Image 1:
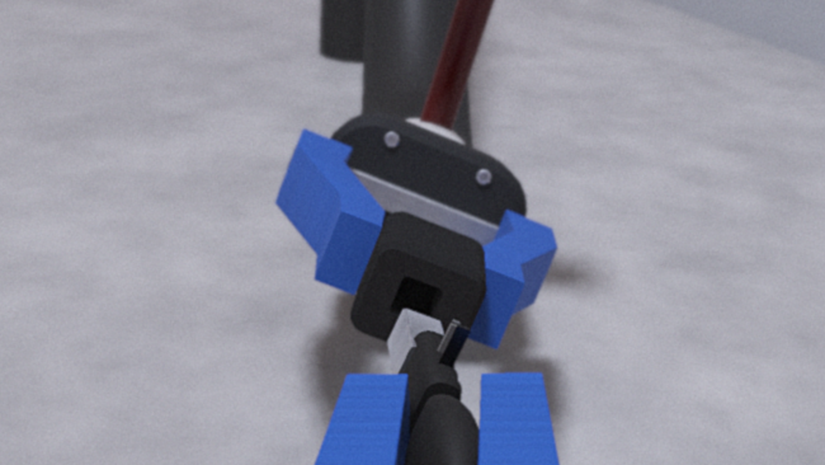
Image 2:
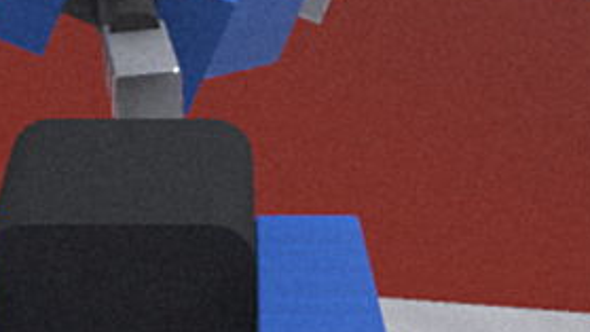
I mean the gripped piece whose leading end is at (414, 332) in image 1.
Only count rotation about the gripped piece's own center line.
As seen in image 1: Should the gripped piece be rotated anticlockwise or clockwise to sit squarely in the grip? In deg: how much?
27° anticlockwise
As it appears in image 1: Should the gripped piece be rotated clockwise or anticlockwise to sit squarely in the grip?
anticlockwise
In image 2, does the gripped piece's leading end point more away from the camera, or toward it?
toward
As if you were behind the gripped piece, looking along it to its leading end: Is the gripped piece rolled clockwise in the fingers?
yes
